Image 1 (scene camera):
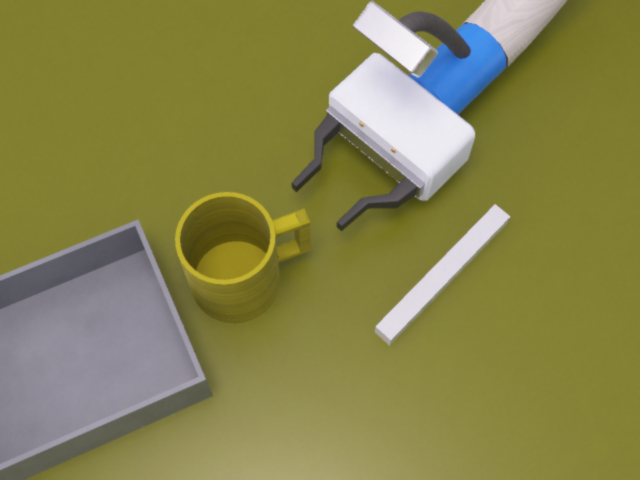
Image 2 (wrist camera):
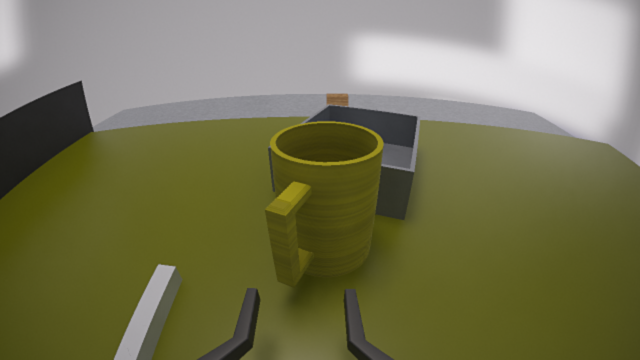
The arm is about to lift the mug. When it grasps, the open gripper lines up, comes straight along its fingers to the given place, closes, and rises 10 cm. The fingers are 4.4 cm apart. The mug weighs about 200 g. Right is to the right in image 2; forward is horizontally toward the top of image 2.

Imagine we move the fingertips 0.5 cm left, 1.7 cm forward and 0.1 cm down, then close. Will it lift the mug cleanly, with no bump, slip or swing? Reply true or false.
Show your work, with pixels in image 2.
Open fingertips: (256, 271) and (333, 271)
Their height above the table: 3.9 cm
Way in: clear.
Between the pads: nothing. They close 0.3 cm short of it.
Answer: false

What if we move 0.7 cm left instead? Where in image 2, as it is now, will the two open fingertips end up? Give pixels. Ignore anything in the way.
(245, 293) and (329, 295)

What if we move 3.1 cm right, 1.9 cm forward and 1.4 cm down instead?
(318, 283) and (390, 280)
